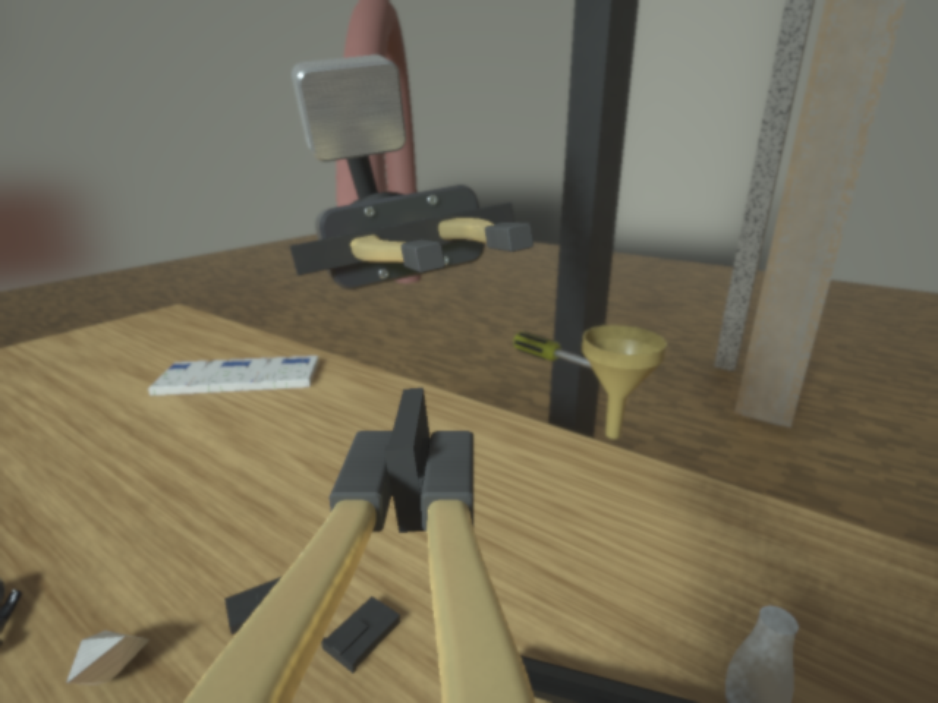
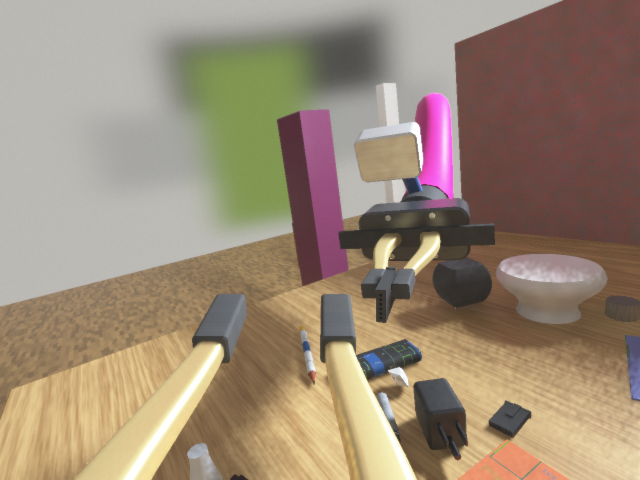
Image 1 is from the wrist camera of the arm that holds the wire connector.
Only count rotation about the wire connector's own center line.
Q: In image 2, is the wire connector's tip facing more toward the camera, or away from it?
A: Toward

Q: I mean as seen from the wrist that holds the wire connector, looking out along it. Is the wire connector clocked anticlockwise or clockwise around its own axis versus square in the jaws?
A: Anticlockwise
